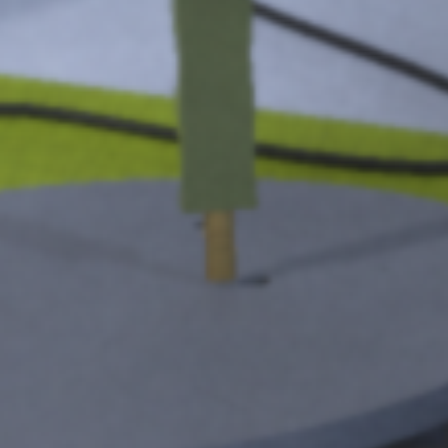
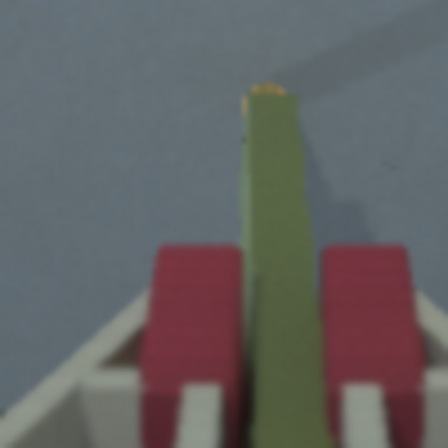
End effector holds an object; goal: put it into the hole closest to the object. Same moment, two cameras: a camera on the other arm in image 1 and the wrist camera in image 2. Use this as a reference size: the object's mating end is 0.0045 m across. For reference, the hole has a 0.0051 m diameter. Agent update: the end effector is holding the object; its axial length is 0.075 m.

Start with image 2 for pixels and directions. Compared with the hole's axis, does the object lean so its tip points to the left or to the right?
Left
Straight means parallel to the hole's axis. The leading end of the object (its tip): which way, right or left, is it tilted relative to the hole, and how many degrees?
Left, 1.6°
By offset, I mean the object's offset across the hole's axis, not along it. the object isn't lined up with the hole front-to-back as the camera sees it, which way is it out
forward, toward the camera
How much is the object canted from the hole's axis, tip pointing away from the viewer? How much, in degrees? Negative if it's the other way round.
-1.4
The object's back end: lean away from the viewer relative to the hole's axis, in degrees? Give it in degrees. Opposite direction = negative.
1.4
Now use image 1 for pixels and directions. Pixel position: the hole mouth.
(253, 281)
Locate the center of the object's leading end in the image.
(221, 278)
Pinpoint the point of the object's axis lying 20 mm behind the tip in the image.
(216, 143)
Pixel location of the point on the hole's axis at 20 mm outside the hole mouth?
(247, 148)
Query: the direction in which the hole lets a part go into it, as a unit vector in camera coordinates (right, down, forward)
[0.08, 0.95, 0.30]
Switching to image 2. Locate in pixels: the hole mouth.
(266, 143)
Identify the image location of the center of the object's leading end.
(266, 102)
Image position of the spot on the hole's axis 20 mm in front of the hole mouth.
(264, 226)
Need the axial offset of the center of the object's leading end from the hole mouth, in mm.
1
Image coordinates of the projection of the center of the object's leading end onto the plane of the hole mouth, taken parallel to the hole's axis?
(266, 99)
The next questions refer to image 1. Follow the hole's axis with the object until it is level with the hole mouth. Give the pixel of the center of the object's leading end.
(221, 285)
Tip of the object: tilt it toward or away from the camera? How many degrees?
Away, 1.9°
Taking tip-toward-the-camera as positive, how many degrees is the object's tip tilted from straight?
1.9 degrees
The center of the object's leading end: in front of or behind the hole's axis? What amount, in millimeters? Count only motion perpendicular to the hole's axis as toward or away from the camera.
1 mm in front
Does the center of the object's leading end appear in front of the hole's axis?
Yes
